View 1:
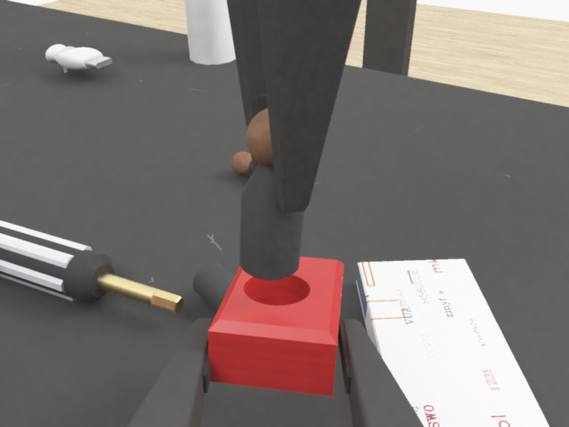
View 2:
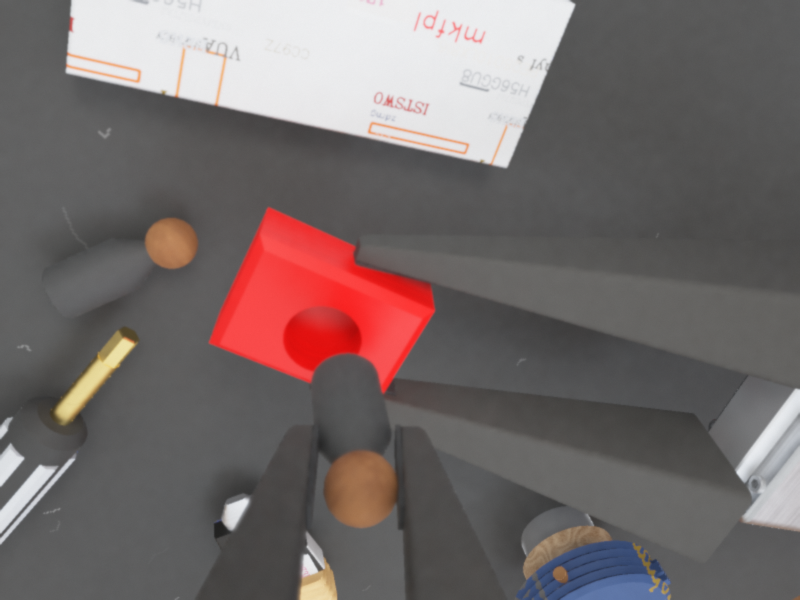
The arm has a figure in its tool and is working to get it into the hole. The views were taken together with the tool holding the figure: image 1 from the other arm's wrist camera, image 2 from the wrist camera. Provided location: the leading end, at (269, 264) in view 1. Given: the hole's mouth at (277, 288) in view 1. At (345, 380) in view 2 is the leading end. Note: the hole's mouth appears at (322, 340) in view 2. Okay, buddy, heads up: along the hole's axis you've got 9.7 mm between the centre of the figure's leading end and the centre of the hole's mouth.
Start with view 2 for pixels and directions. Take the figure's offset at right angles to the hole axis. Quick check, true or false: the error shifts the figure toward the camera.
False
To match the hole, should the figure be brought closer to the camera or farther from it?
Closer
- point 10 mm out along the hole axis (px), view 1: (278, 252)
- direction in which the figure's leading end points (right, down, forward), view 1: [-0.06, 0.88, 0.46]
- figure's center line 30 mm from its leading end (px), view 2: (360, 482)
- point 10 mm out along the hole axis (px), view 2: (319, 366)
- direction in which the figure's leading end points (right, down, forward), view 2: [-0.15, -0.49, 0.86]
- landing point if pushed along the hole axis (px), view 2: (346, 354)
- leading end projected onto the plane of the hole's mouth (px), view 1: (268, 300)
